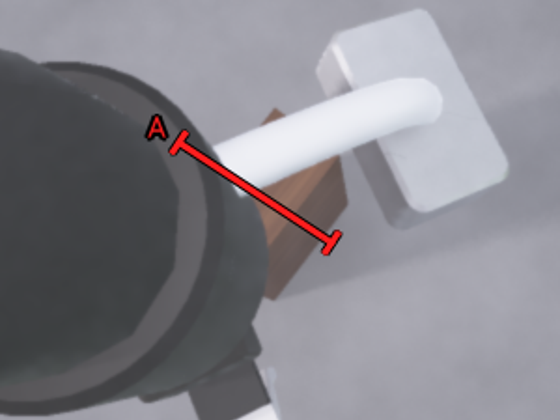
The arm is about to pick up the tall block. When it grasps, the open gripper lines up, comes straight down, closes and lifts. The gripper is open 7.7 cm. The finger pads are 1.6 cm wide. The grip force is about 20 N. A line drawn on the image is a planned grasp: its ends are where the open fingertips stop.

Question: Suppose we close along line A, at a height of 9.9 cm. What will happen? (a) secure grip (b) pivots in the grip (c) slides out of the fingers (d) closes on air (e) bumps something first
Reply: a
